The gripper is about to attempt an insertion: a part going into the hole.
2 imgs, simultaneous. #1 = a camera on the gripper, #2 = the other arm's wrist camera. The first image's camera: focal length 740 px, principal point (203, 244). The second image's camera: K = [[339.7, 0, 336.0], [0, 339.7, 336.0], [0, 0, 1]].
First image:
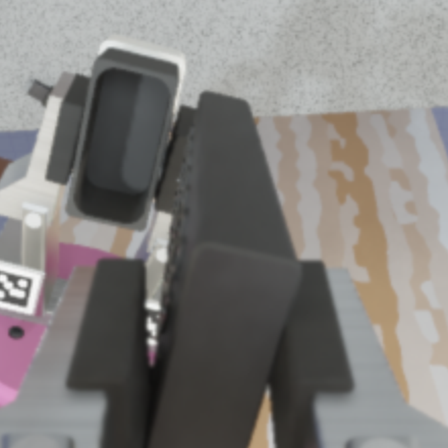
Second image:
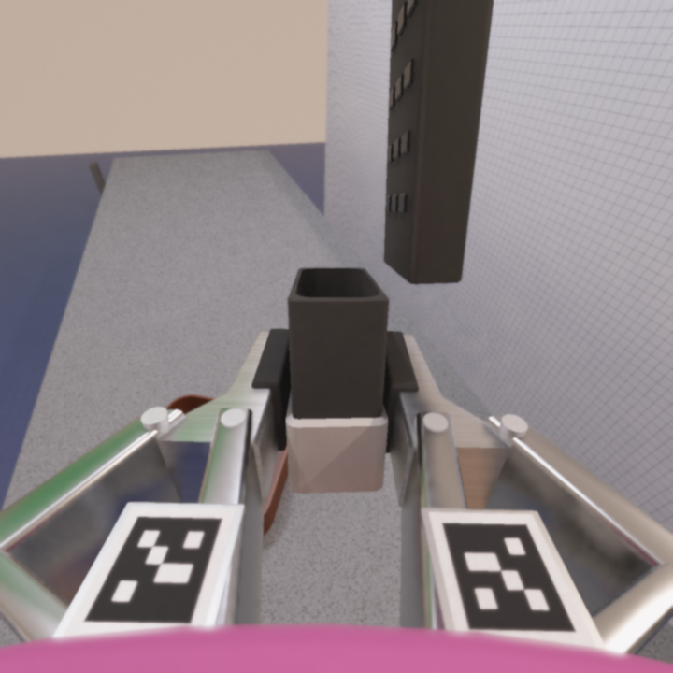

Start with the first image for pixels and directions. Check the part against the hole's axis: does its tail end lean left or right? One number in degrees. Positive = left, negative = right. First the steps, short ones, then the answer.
Tip at (210, 158)
50 mm back along its center line: (212, 225)
If it were straight, that would be at (221, 223)
The difference has a component of 8.8 px left
At about 5.44 px/mm, that's 8.8 / 5.44 = 1.6 mm
Its tail end leans asin(1.6 / 50) = 2° that way, so its tip points right
Final answer: +2
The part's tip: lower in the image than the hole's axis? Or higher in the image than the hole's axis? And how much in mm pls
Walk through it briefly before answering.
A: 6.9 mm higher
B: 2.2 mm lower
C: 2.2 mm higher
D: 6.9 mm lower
Tip at (210, 158), hole at (120, 148)
Gap along the axis ≈ 1.8 mm
Pushed straight in, it lands at (210, 156)
Its miss has a component of 8.5 px down in the image
Scale that way ≈ 3.95 px/mm
Offset = 8.5 / 3.95 = 2.2 mm
Final answer: B
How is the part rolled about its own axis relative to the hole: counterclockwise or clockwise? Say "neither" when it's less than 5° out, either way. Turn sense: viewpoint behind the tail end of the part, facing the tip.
neither
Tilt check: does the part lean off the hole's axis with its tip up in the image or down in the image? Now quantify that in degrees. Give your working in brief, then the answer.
Tip at (210, 158)
50 mm back along its center line: (212, 225)
If it were straight, that would be at (221, 223)
The difference has a component of 2.4 px down in the image
At about 5.16 px/mm, that's 2.4 / 5.16 = 0.5 mm
Its tail end leans asin(0.5 / 50) = 1° that way, so its tip points up in the image
Final answer: up, 1°
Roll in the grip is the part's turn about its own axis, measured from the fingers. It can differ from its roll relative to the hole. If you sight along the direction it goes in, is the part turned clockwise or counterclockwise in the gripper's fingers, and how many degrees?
Clockwise, 13 degrees
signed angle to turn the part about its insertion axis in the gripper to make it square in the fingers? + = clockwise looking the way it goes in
-13°
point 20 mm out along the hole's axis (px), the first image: (114, 169)
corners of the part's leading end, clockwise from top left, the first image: (202, 91), (248, 102), (218, 221), (174, 211)
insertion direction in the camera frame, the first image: [-0.03, -0.35, 0.94]
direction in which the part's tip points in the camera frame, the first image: [0.00, -0.36, 0.93]
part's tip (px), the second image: (416, 271)
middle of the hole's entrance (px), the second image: (334, 280)
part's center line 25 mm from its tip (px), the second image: (423, 167)
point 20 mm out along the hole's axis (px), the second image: (335, 196)
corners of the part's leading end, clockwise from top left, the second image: (384, 262), (421, 261), (461, 283), (410, 284)
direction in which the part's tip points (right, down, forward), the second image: [0.02, 0.93, 0.36]
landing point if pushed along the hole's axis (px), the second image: (416, 277)
